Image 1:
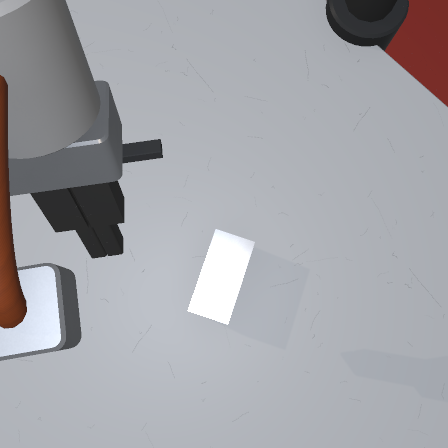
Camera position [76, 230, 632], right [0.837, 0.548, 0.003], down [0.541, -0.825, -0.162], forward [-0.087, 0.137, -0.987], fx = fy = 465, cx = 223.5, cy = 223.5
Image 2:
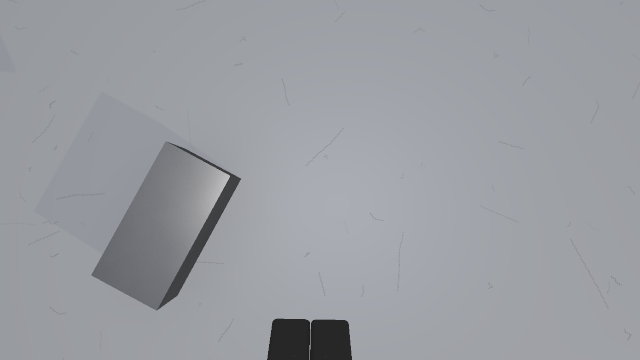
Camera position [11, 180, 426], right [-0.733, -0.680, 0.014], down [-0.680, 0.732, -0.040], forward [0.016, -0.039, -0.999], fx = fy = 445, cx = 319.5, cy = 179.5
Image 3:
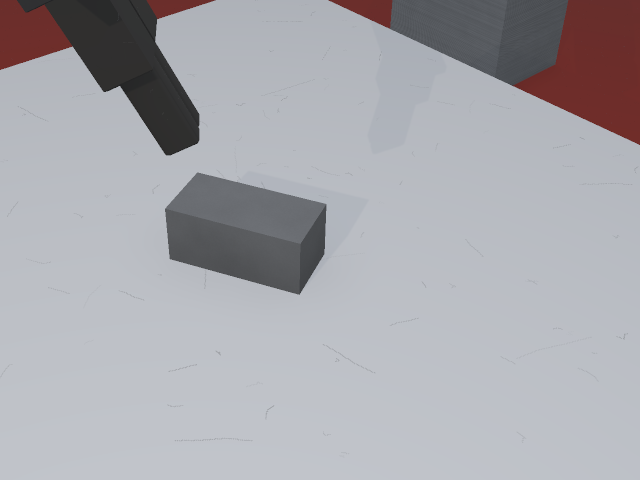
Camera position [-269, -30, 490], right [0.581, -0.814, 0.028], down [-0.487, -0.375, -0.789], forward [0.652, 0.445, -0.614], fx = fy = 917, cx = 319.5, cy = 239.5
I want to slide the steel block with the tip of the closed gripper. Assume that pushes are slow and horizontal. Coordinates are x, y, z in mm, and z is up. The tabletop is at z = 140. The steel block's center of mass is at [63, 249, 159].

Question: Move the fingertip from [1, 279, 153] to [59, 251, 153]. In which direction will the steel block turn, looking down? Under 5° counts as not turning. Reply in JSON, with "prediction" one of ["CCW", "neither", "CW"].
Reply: {"prediction": "CW"}
